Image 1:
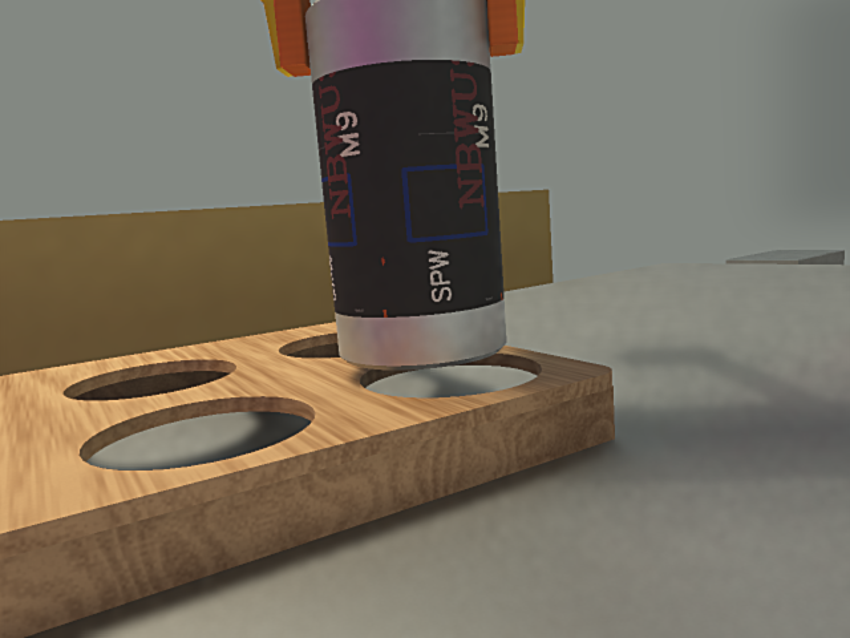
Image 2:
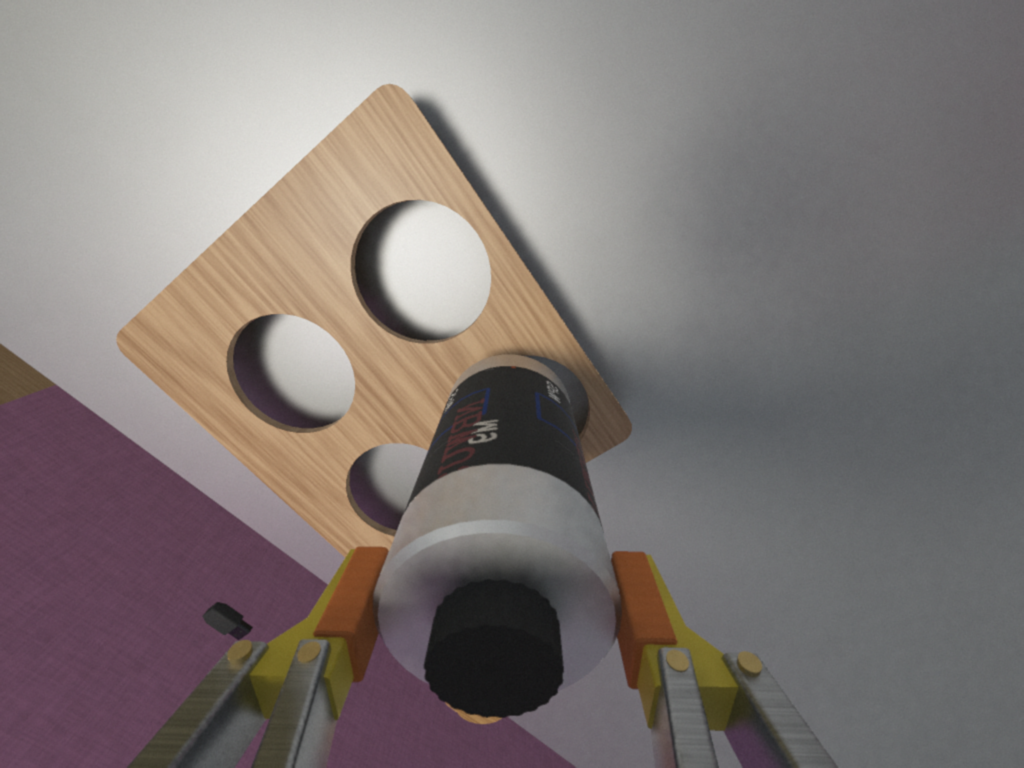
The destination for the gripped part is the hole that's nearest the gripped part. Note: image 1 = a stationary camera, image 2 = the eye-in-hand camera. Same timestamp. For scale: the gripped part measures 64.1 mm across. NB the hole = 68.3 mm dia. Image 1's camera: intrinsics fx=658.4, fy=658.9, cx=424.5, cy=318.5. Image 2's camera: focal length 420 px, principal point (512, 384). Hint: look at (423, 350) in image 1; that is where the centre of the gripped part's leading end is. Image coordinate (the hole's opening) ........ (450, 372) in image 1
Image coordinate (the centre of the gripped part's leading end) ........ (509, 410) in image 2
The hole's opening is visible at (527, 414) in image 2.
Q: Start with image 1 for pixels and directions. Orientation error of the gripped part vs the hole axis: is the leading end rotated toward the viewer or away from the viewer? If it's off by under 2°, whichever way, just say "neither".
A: neither
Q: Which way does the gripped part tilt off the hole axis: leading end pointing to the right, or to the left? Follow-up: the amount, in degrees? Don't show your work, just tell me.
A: 0°
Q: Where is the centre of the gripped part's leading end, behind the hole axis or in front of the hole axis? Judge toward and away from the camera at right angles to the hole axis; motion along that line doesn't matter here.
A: behind
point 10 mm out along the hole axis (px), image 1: (448, 346)
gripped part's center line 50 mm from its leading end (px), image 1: (412, 219)
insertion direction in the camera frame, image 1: [0.08, 0.99, 0.15]
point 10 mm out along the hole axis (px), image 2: (527, 422)
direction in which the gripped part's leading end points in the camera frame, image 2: [0.02, -0.38, 0.92]
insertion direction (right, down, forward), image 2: [0.02, -0.37, 0.93]
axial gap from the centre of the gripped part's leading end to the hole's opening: 8 mm
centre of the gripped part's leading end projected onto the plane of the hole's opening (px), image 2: (509, 404)
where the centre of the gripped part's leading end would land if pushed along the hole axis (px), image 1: (424, 370)
